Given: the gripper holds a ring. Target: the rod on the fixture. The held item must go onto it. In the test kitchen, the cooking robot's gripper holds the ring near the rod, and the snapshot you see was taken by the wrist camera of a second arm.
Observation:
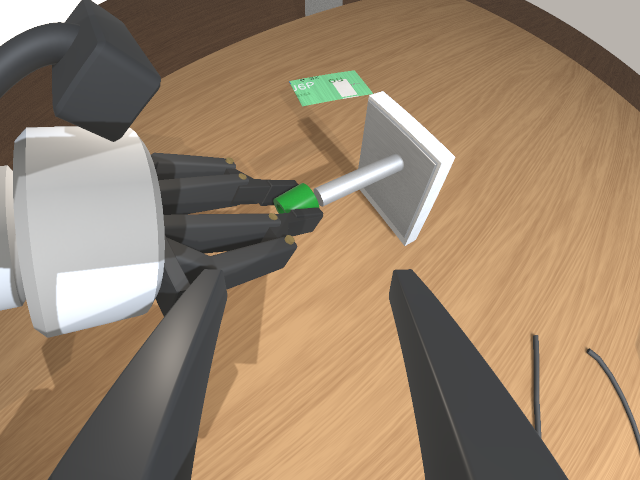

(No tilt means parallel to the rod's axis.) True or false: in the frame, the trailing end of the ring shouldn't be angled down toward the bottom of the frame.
True
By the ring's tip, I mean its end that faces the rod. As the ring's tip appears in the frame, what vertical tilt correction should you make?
Tip tilted down
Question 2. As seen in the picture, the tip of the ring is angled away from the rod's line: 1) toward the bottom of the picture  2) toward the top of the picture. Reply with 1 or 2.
2
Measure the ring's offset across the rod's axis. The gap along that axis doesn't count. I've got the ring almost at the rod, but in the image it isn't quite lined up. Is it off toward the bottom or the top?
top
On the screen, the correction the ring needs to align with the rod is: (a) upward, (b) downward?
(b) downward
